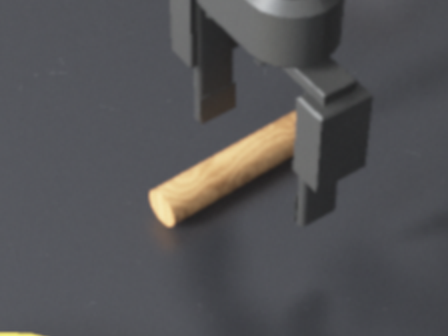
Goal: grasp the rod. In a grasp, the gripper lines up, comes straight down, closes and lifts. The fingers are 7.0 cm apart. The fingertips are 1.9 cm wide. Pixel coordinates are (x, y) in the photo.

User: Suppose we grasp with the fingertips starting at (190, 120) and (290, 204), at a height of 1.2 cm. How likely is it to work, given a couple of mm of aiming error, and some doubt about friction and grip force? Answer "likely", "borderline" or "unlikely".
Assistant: borderline
